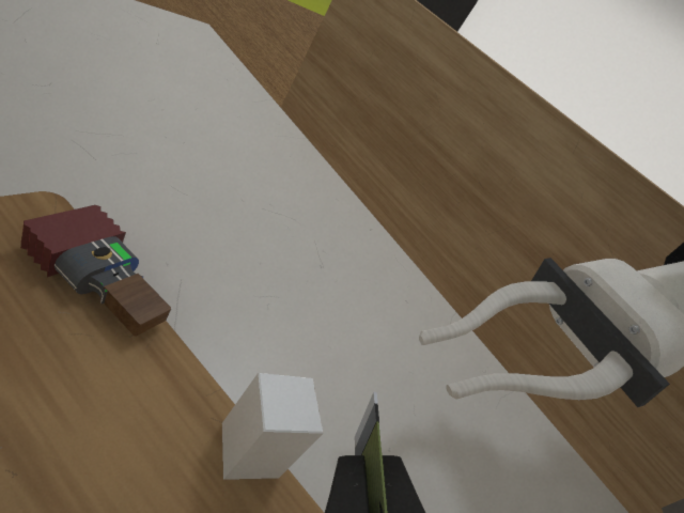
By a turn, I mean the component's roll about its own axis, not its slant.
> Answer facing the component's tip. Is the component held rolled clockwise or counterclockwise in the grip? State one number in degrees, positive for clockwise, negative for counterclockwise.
-15
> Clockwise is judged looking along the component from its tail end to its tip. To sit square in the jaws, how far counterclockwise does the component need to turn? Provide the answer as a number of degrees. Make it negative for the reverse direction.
15
